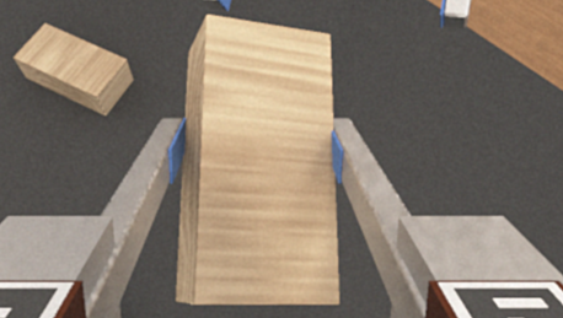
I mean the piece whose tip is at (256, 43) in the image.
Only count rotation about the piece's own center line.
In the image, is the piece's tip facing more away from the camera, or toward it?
Away

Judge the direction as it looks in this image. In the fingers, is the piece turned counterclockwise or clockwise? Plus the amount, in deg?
Clockwise, 17.8°

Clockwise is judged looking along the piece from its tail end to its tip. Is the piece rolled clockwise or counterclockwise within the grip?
Clockwise

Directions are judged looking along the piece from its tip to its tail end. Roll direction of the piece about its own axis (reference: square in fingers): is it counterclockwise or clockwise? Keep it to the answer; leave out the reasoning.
Counterclockwise
